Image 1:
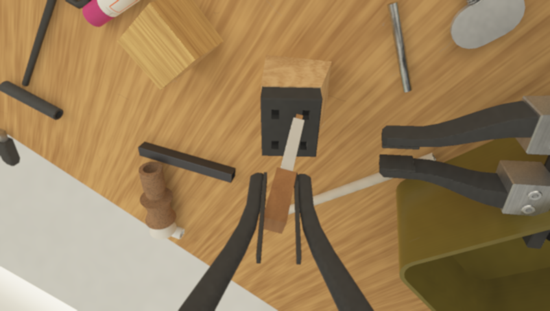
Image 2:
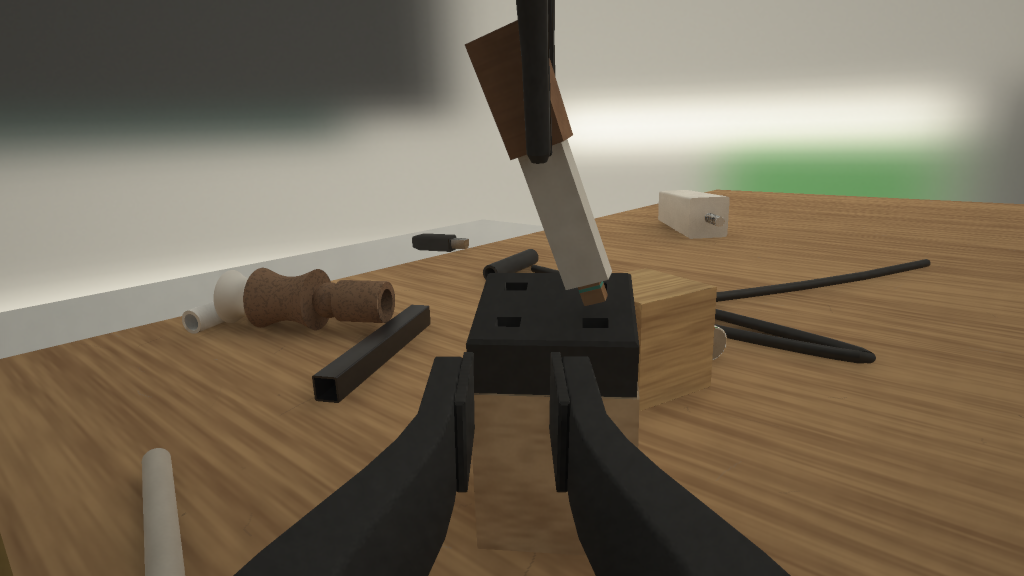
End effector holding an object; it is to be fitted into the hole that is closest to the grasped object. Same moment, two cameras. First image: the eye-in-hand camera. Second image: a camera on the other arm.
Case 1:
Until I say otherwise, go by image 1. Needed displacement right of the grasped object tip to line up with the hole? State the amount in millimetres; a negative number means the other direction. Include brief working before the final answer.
Leading end at [298, 117], hole at [306, 115]
Gap along the axis ≈ 3.1 mm
Pushed straight in, it lands at [298, 114]
Its miss has a component of 7.3 px left
Scale that way ≈ 2.04 px/mm
Offset = 7.3 / 2.04 = 3.6 mm
Answer: 3.6
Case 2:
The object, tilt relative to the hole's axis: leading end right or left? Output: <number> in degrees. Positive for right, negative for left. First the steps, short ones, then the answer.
Leading end at [298, 117]
50 mm back along its center line: [276, 211]
If it were straight, that would be at [303, 188]
The difference has a component of 31.3 px left
At about 2.68 px/mm, that's 31.3 / 2.68 = 11.7 mm
Its back end leans asin(11.7 / 50) = 14° that way, so its leading end points right
Answer: 14
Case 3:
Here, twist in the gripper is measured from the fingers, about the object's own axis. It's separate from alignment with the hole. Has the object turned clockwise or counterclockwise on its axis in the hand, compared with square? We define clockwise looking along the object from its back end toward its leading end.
clockwise
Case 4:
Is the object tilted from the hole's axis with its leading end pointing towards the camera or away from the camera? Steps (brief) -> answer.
If it were straight, the object would be seen about 30° from end-on
It's seen about 48° from end-on
Its back end leans 48 - 30 = 18° away from the camera, so its leading end points towards the camera
Answer: towards
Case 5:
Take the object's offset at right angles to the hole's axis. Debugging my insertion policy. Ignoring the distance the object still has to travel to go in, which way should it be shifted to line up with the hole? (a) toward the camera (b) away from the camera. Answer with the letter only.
b
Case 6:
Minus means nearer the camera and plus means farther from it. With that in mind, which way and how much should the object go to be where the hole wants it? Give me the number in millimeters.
+0.7 mm
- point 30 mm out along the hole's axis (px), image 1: [309, 150]
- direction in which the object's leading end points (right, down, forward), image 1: [0.22, -0.81, 0.55]
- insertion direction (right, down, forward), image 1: [0.03, -0.60, 0.80]
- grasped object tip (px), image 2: [596, 301]
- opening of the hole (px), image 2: [595, 322]
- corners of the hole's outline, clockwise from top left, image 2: [582, 317], [608, 318], [608, 328], [582, 327]
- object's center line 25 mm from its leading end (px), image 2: [556, 189]
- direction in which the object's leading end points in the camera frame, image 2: [0.35, 0.90, 0.25]
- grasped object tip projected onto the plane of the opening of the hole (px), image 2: [596, 313]
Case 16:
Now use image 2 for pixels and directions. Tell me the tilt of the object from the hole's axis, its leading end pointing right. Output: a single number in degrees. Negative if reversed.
19
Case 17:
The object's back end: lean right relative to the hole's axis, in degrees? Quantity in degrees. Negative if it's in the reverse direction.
-19
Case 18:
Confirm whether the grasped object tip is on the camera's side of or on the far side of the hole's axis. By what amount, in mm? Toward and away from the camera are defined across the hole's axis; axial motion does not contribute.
3.6 mm to the far side
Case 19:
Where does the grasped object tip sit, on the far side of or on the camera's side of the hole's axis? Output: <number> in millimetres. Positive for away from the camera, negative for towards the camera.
3.6
